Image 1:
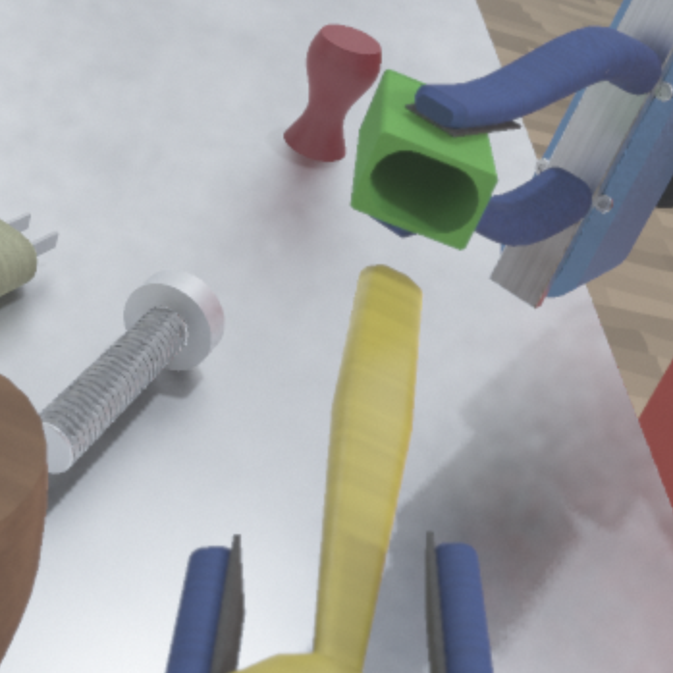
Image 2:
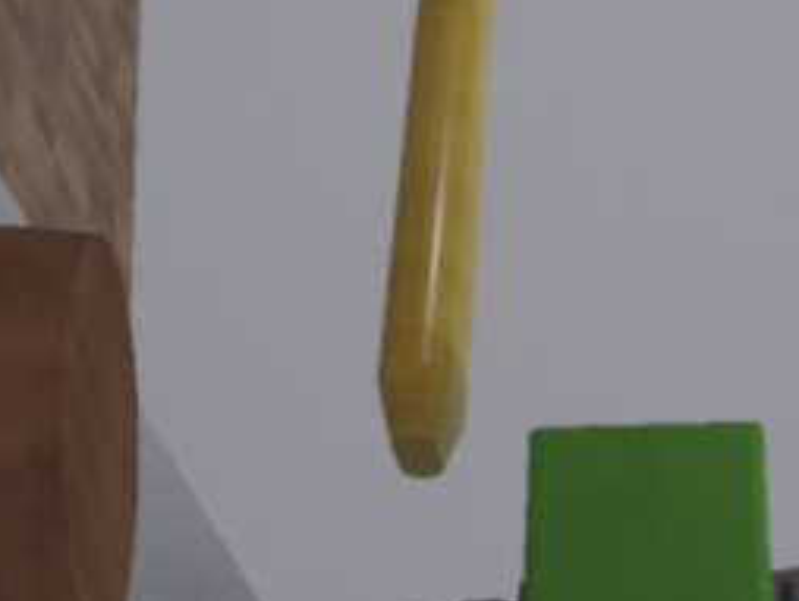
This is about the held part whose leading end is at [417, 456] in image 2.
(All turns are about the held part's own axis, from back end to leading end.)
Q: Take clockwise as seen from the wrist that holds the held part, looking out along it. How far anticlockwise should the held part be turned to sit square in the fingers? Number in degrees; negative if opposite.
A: 26.3
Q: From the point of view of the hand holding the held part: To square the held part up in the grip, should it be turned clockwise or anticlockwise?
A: Anticlockwise
